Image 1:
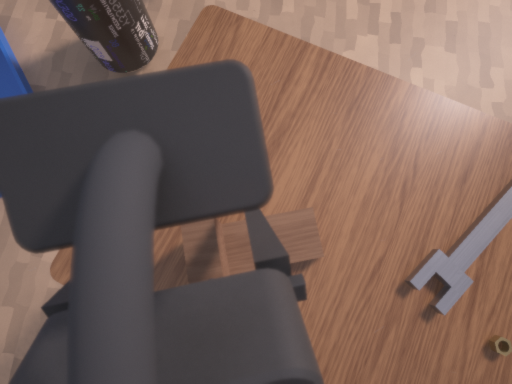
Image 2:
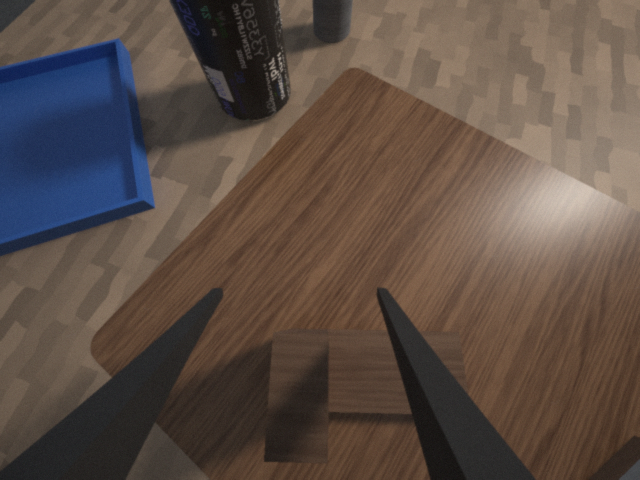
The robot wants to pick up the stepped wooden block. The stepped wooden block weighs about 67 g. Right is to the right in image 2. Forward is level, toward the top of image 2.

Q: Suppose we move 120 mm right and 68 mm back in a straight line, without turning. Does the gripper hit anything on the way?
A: Yes.
